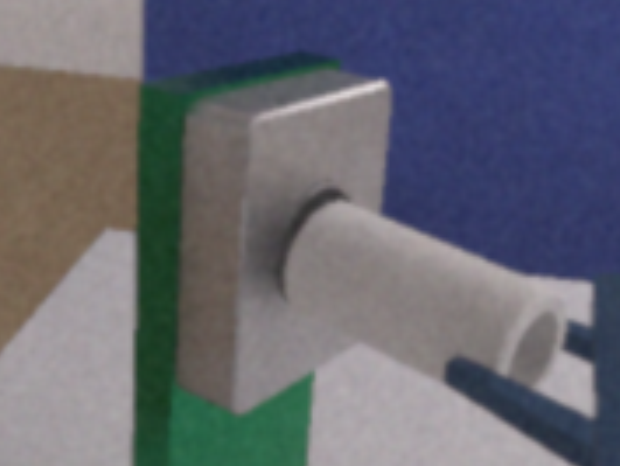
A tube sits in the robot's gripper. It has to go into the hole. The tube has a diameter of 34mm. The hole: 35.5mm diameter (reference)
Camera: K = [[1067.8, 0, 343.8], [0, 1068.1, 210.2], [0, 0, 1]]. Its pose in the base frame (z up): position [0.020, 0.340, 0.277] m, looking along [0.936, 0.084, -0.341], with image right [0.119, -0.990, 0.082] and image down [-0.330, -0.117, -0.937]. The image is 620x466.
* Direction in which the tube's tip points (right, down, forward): [-0.76, -0.32, 0.56]
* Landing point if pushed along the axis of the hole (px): (306,251)
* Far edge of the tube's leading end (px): (355,268)
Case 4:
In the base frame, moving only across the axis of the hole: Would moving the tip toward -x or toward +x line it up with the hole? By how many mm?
+x, 5.8 mm
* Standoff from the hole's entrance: 6.8 mm
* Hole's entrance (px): (319,244)
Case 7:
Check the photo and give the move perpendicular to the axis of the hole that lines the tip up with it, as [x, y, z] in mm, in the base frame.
[5.8, -3.1, 0.2]
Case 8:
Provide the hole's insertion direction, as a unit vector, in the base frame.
[0.46, 0.89, 0.00]
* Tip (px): (325,257)
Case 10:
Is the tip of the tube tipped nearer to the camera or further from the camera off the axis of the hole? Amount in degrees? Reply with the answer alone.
Further, 4°
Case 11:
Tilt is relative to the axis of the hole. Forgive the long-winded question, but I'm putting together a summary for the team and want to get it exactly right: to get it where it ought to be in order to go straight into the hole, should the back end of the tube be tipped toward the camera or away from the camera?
Away
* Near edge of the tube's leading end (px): (292,246)
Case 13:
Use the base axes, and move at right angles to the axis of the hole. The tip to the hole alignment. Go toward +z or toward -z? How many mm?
+z, 0.2 mm
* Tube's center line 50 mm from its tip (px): (469,324)
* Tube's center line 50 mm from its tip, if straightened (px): (479,310)
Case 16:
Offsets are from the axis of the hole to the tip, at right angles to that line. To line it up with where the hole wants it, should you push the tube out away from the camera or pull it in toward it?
Push out
